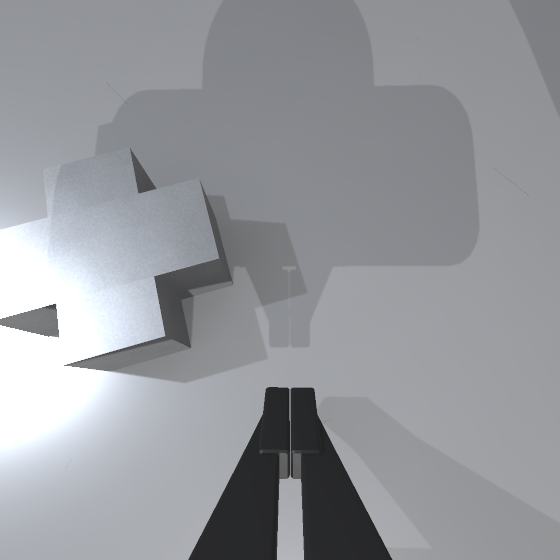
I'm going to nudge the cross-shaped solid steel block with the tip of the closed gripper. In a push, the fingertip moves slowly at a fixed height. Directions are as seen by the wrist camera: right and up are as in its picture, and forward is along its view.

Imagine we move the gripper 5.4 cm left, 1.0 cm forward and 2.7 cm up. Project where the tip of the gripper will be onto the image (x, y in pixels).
(124, 306)

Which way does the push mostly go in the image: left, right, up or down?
left

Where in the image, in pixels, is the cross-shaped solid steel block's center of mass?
(119, 261)

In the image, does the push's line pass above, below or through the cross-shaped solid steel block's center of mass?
Below it

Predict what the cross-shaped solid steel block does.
It slides, and turns clockwise by about 25° (seen from above).

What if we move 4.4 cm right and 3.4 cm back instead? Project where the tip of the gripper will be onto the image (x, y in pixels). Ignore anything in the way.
(504, 453)

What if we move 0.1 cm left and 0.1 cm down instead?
(285, 400)

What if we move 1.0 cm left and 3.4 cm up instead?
(255, 287)

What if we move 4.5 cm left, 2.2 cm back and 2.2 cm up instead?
(105, 335)
